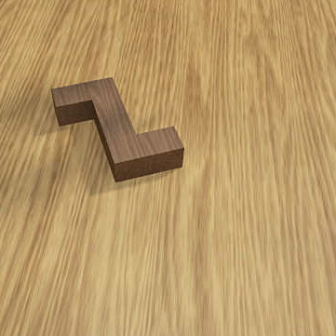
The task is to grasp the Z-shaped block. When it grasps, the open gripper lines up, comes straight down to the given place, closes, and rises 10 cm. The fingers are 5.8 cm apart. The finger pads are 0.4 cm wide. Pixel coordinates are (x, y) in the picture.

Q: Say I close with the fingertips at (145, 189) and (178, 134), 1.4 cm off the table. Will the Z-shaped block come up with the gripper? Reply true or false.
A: false
